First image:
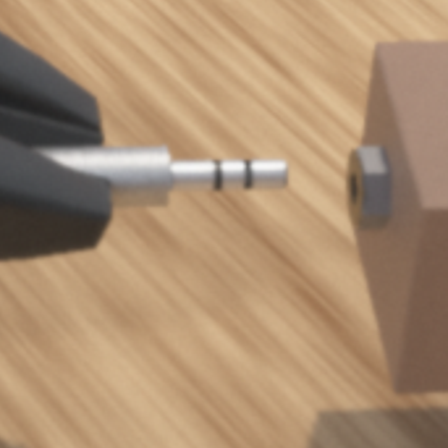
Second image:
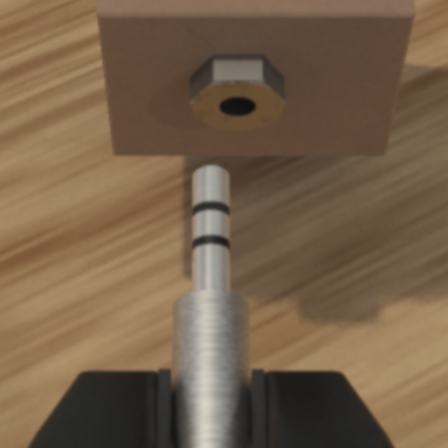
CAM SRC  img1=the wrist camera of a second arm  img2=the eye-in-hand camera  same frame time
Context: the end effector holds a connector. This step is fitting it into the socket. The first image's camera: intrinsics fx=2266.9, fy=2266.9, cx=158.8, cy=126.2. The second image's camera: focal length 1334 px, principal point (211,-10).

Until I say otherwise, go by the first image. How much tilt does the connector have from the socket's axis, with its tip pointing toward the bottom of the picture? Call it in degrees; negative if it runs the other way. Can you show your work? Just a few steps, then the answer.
Tip at (286,174)
10 mm back along its center line: (200,175)
If it were straight, that would be at (200,175)
The difference has a component of 0.0 px toward the top of the picture
At about 8.71 px/mm, that's 0.0 / 8.71 = 0.0 mm
Its tail end leans asin(0.0 / 10) = 0° that way
=> 0

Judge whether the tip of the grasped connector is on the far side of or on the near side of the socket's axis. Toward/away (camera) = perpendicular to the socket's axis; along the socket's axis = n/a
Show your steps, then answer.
The first image: tip at (286,174), socket at (354,188)
The second image: tip at (211,170), socket at (237,106)
Let g be the gap along the axis, d the offset away from the first image's camera, and s the offset downward in the first image
s ≈ -1.8 mm
In the first image it looks 7.7 mm out along the axis: 0.98 g + 0.19 d = 7.7
In the second image it looks -2.7 mm across the axis (right is positive): -0.79 d + 0.61 s = -2.7
Solving: g = 7.5 mm, d = 2.0 mm
=> far side
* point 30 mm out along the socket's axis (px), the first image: (93,193)
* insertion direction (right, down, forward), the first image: [0.99, -0.02, 0.11]
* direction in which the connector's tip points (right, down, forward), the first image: [0.99, -0.02, 0.11]
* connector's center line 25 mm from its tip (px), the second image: (211,426)
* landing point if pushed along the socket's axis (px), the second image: (211,105)
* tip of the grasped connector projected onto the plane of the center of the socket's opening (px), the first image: (350,173)
